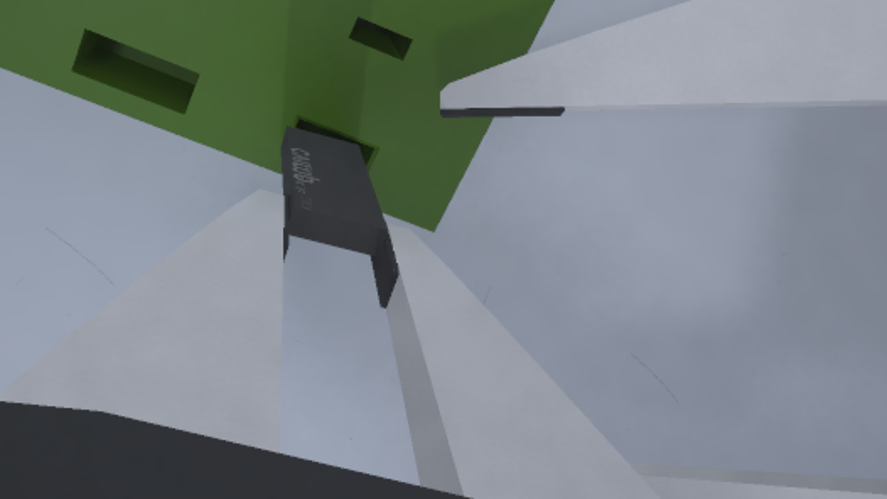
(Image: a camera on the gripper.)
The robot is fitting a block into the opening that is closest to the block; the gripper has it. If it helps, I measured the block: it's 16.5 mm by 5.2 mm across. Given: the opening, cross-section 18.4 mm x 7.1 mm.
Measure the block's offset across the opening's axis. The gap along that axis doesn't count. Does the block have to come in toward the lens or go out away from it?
out
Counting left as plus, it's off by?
2.5 mm
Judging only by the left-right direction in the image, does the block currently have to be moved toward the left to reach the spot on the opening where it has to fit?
No
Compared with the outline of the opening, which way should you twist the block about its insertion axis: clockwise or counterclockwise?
Twist it clockwise.
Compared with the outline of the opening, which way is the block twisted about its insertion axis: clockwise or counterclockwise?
It's twisted counterclockwise.
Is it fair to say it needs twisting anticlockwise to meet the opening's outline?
No
